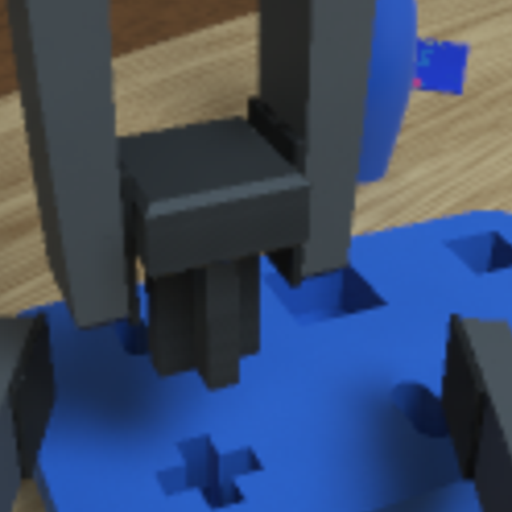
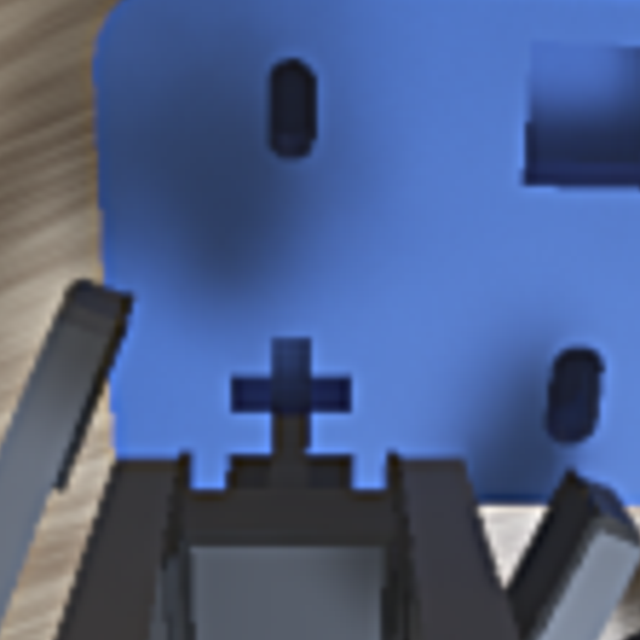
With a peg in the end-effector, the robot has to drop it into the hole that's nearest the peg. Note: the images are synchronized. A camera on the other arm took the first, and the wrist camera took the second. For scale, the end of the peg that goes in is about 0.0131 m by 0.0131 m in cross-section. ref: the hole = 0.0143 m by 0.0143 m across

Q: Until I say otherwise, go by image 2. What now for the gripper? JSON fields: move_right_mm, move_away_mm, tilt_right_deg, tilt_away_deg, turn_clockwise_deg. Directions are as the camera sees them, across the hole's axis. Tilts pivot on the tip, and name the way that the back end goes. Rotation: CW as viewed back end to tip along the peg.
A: {"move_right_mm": 0.0, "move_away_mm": 0.4, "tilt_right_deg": 0, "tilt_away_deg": 0, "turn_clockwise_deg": 0}
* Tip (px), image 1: x=205, y=357
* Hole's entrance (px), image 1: x=209, y=470
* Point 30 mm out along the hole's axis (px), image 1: x=204, y=288
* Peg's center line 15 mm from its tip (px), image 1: x=201, y=255
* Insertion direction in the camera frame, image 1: [0.00, 0.81, 0.59]
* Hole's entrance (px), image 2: x=290, y=393
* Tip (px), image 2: x=290, y=470
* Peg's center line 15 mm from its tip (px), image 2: x=288, y=547
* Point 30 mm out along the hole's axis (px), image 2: x=289, y=527
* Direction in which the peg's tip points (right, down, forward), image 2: [0.01, -0.48, 0.87]
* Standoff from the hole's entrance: 19 mm
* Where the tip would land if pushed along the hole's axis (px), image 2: x=291, y=390
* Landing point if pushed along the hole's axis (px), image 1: x=208, y=468

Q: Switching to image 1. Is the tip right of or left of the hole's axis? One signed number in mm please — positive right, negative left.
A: 0
